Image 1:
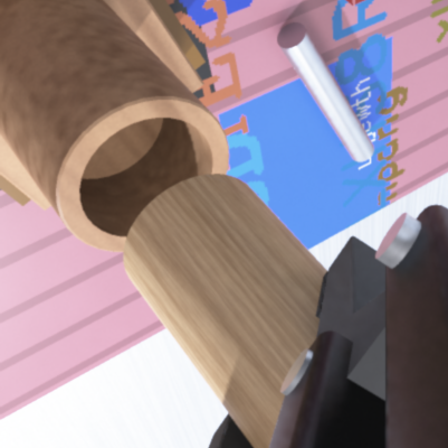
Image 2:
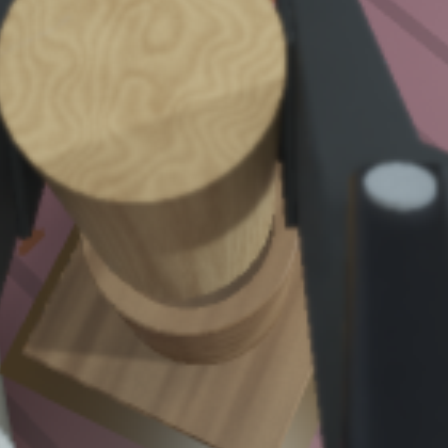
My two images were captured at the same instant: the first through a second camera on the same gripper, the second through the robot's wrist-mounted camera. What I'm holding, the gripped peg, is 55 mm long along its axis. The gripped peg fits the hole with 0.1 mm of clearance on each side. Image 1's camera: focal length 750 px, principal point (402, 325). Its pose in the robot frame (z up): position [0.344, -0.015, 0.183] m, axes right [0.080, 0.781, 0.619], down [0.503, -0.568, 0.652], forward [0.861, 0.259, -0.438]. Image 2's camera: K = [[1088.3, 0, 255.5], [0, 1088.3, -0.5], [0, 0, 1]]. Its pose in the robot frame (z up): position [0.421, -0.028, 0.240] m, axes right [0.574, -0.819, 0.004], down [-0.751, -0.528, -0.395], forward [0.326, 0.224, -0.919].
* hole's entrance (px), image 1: (149, 180)
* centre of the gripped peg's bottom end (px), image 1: (195, 237)
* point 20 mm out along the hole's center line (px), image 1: (206, 248)
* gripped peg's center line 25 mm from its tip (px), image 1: (277, 336)
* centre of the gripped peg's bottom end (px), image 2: (179, 202)
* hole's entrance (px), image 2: (189, 221)
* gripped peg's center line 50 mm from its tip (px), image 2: (145, 77)
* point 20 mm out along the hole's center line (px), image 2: (181, 189)
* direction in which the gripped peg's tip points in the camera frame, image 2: [0.00, 0.40, 0.92]
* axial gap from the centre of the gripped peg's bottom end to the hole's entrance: 18 mm
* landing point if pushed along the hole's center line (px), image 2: (186, 229)
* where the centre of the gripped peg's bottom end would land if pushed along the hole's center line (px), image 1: (145, 177)

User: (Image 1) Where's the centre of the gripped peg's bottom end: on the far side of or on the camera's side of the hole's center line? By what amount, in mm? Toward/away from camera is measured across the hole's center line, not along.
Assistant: camera's side, 1 mm

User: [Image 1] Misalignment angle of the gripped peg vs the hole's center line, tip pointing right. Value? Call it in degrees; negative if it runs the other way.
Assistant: 0.0
